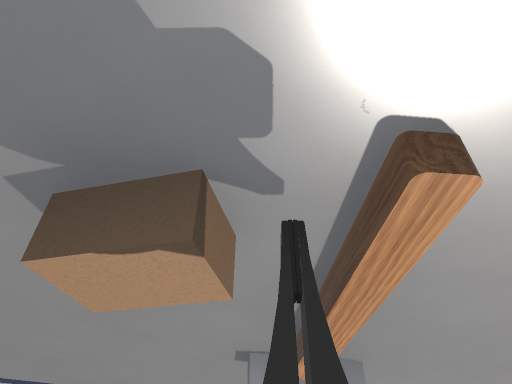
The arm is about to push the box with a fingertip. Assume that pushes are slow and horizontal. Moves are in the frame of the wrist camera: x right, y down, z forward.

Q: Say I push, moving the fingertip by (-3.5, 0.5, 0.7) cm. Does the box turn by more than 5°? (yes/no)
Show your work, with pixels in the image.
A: The push goes from (291, 225) to (196, 238).
In the image, it goes mostly left.
The center of mass is at (143, 247).
The push's line passes through the center of mass.
Pushing left, through the center of mass, slides it with almost no turn.
Answer: no
